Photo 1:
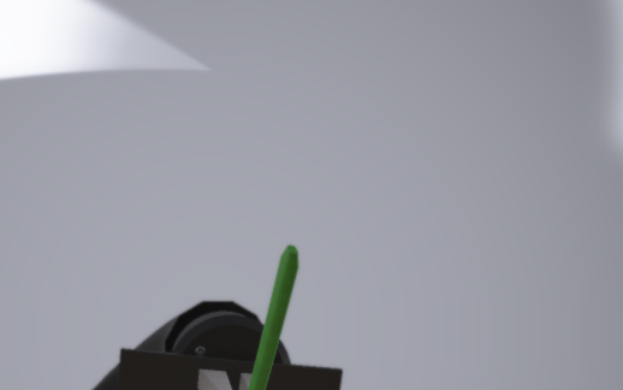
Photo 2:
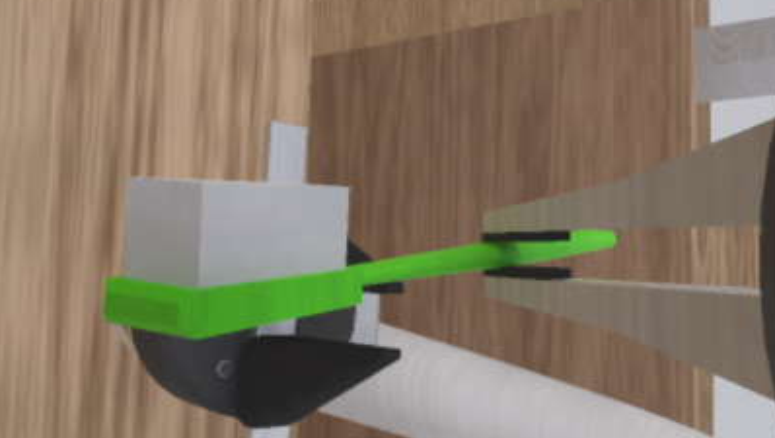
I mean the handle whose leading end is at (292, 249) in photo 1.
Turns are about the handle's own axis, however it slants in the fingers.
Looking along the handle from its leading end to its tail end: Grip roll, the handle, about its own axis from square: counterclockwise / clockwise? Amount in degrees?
6° counterclockwise
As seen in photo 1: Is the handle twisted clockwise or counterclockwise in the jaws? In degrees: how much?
6° counterclockwise
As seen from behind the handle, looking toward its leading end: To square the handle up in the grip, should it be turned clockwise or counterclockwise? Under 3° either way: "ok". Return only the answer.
counterclockwise
